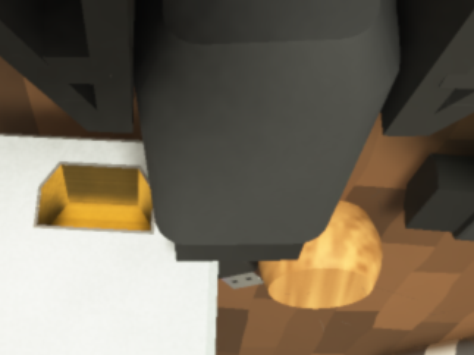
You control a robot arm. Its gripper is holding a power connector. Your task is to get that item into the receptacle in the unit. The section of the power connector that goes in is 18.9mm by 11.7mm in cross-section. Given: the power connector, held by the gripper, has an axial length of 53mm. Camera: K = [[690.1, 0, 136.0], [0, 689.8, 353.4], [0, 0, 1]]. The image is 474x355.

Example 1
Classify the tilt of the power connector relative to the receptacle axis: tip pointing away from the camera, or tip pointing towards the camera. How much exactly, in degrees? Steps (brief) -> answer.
Tip at (236, 227)
30 mm back along its center line: (249, 124)
If it were straight, that would be at (267, 104)
The difference has a component of 20.4 px towards the camera
At about 7.22 px/mm, that's 20.4 / 7.22 = 2.8 mm
Its back end leans asin(2.8 / 30) = 5° that way, so its tip points away from the camera
Answer: Away, 5°

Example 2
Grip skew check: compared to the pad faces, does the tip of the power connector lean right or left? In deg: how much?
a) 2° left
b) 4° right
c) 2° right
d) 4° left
b

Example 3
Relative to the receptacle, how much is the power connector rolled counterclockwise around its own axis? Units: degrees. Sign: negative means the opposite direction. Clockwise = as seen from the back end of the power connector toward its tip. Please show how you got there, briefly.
Across its tip, its midline runs from (176, 227) to (296, 226)
Matched to the receptacle, that would run from (176, 225) to (296, 228)
So it's rolled about 2° counterclockwise
Answer: 2

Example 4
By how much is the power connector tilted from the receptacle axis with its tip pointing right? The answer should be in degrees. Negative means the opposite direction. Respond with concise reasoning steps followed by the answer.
Tip at (236, 227)
30 mm back along its center line: (249, 124)
If it were straight, that would be at (267, 104)
The difference has a component of 17.7 px left
At about 8.59 px/mm, that's 17.7 / 8.59 = 2.1 mm
Its back end leans asin(2.1 / 30) = 4° that way, so its tip points right
Answer: 4

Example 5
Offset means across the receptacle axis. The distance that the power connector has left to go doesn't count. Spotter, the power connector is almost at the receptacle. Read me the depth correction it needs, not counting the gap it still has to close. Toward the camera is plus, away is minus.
-7.7 mm

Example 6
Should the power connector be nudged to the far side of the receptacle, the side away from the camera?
Yes

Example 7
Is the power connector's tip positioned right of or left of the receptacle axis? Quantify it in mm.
Right, 23.1 mm
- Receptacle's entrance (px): (96, 196)
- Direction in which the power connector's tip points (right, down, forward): [0.09, 0.22, 0.97]
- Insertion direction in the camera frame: [0.01, 0.31, 0.95]
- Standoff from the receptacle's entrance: 5.6 mm
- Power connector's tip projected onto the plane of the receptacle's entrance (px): (231, 243)
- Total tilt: 7°
